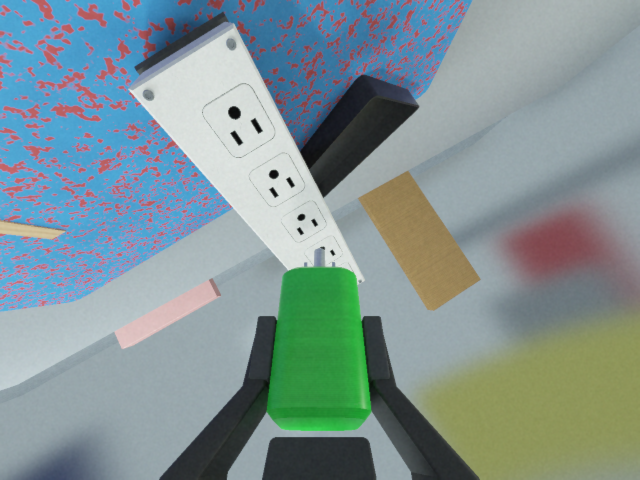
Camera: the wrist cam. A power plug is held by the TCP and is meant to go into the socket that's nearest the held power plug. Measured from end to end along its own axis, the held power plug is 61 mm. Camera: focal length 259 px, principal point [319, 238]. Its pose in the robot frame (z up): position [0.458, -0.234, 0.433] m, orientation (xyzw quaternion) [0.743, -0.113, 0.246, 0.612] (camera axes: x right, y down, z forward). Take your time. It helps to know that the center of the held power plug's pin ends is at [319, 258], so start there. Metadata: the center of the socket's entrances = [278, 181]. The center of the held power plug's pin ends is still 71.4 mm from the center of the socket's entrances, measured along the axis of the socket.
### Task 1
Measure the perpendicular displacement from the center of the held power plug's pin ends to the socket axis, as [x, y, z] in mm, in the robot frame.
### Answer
[-0.9, 2.6, -2.2]

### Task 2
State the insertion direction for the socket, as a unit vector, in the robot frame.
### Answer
[0.15, -0.59, -0.79]

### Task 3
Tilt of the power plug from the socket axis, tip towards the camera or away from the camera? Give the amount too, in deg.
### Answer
1° towards

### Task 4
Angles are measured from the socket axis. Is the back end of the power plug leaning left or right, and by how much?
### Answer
Left, 22°

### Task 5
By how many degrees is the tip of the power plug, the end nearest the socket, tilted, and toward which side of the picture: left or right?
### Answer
22° to the right

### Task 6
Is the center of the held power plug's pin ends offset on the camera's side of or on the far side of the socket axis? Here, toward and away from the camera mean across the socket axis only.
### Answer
Far side

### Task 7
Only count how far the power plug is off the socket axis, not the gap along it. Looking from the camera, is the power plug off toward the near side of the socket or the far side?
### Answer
Far side

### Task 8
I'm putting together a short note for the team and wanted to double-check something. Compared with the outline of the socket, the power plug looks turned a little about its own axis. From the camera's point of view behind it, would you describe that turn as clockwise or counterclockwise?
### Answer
Clockwise

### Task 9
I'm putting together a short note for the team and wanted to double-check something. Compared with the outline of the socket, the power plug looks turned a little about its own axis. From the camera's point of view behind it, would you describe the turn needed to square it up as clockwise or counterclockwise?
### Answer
Counterclockwise
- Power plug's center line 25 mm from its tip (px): [319, 310]
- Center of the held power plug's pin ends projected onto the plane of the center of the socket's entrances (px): [281, 185]
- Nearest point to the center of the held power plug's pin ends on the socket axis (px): [316, 254]
